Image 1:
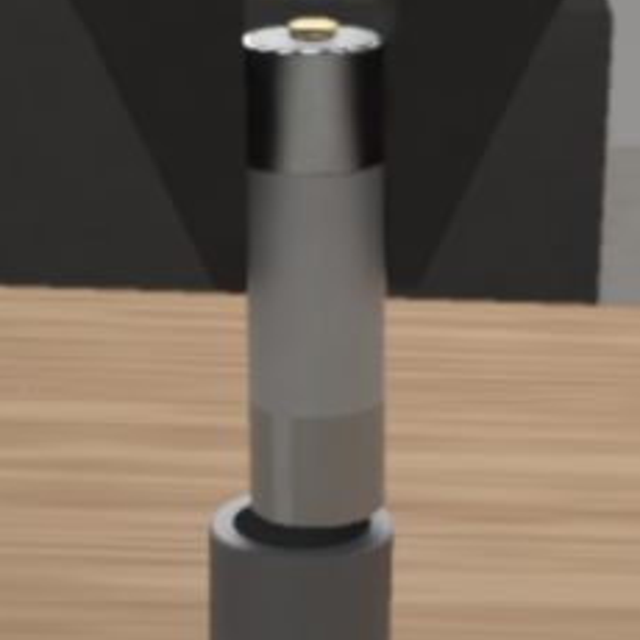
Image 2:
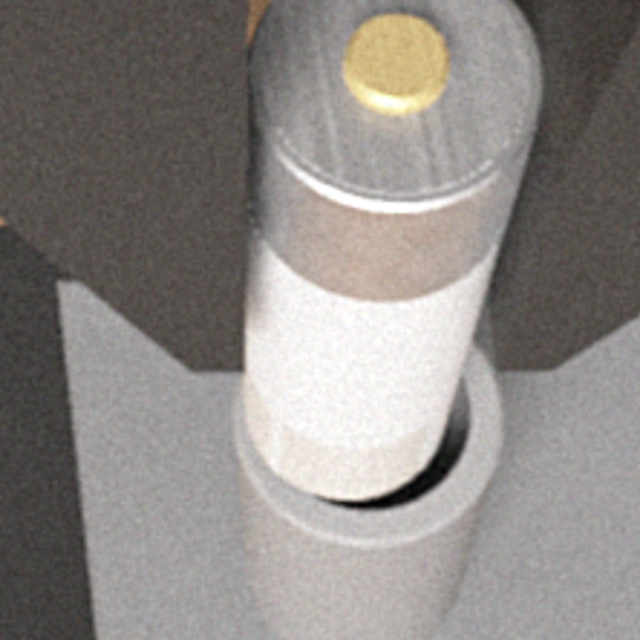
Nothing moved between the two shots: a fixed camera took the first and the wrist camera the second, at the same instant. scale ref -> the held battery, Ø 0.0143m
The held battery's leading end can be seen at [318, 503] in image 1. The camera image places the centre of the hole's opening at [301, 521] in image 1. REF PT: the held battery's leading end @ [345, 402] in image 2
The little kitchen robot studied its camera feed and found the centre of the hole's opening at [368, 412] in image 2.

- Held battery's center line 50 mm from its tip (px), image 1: [312, 37]
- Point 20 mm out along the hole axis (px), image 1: [304, 342]
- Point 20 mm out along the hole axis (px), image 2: [378, 307]
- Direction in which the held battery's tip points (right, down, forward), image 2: [-0.01, 0.40, 0.92]
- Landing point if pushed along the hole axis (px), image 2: [345, 411]
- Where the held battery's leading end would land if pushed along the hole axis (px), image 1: [317, 521]

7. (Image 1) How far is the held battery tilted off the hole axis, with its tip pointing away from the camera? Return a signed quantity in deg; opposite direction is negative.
-1

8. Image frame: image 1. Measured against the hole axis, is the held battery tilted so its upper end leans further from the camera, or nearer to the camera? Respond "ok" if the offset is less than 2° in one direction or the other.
ok

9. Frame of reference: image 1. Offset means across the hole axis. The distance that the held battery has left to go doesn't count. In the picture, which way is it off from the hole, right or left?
right

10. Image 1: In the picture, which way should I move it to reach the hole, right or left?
left
